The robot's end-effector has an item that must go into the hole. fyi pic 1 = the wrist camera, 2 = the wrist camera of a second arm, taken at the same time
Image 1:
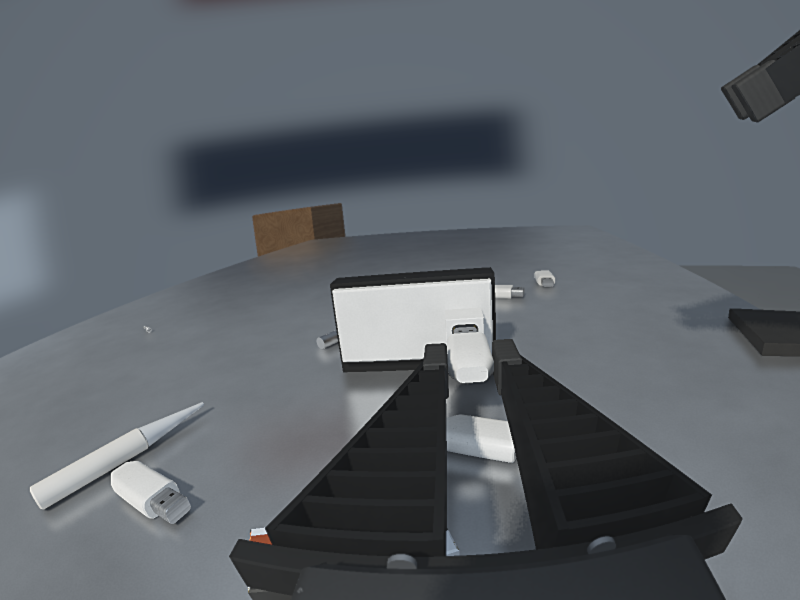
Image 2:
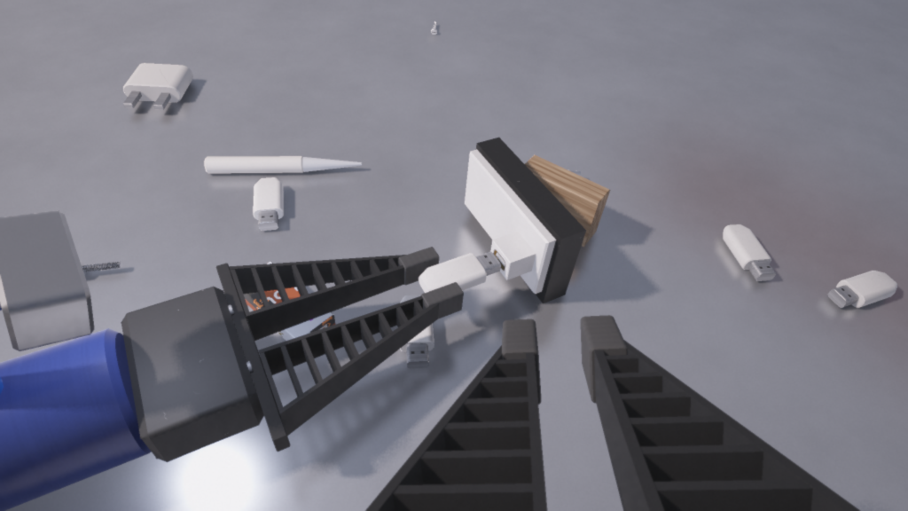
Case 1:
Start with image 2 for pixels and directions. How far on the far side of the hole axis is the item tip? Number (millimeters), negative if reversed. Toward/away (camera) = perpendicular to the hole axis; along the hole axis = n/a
0
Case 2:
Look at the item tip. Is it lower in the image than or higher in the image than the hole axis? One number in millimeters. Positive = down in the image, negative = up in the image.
0
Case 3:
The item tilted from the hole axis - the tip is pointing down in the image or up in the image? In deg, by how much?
0°
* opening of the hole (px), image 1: [465, 332]
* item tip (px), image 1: [465, 334]
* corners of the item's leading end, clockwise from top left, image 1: [453, 327], [477, 326], [477, 340], [453, 341]
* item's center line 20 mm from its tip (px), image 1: [468, 350]
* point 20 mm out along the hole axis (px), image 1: [467, 348]
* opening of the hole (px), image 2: [499, 260]
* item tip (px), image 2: [495, 261]
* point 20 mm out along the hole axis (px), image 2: [467, 271]
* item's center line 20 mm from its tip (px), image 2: [463, 272]
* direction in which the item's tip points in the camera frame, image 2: [0.88, -0.30, 0.36]
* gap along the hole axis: 2 mm
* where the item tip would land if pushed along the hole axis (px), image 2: [499, 259]
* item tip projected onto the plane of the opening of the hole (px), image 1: [465, 332]
